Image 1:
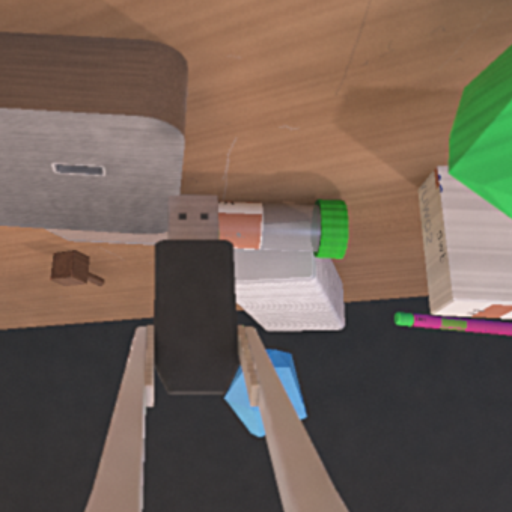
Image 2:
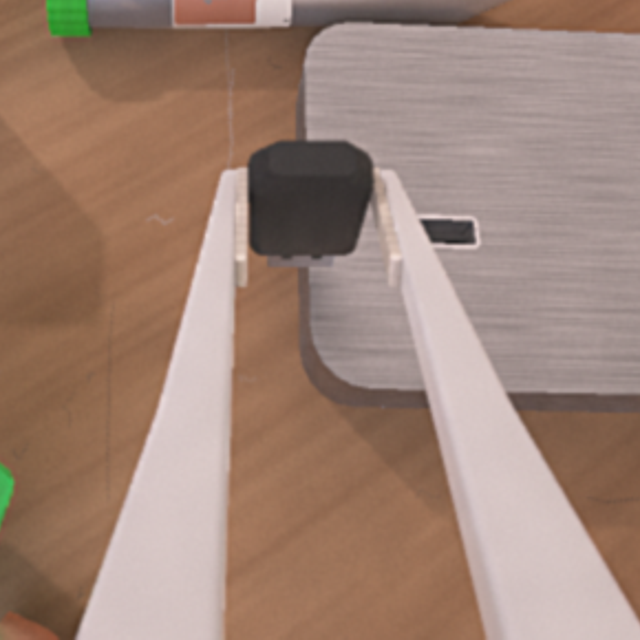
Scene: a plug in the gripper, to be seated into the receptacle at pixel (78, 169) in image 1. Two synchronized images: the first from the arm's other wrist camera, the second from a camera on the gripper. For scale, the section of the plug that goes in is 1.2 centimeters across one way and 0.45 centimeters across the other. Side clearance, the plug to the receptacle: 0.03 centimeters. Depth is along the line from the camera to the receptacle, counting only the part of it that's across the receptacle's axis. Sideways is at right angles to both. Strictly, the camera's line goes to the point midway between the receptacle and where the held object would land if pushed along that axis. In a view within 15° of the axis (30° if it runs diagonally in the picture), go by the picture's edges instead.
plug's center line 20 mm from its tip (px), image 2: (304, 218)
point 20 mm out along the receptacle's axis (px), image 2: (469, 196)

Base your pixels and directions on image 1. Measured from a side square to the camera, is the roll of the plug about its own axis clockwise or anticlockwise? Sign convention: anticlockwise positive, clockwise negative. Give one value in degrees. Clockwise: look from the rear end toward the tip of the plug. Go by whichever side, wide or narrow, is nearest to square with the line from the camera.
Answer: -3
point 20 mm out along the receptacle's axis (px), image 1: (70, 241)
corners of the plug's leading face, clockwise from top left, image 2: (267, 242), (331, 242), (333, 267), (267, 267)

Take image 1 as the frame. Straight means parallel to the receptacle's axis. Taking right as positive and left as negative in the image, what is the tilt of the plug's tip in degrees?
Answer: -3°

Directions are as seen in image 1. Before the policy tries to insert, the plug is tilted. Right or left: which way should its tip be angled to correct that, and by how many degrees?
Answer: Right, 3 degrees
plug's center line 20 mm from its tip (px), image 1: (194, 277)
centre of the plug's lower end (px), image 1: (192, 198)

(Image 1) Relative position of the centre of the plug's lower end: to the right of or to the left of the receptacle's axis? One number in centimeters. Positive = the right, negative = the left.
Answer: 2.93
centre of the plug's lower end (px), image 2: (299, 254)
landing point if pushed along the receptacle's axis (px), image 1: (194, 161)
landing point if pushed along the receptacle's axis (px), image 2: (294, 270)
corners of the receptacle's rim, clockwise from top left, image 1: (53, 163), (102, 166), (103, 175), (56, 172)
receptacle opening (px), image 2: (443, 231)

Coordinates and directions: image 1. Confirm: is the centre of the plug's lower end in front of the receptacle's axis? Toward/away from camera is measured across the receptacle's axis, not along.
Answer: yes

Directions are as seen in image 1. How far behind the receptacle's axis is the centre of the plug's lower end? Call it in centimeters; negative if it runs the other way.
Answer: -1.02

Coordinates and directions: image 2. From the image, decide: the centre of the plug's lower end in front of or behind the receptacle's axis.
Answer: in front

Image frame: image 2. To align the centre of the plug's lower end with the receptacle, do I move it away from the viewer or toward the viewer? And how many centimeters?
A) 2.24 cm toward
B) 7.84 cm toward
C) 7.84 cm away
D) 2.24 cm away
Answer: D

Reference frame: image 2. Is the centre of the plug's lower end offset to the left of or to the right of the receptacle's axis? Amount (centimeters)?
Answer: 2.15 cm left

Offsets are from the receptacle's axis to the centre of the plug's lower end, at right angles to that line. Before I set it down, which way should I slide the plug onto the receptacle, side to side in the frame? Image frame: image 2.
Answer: Right
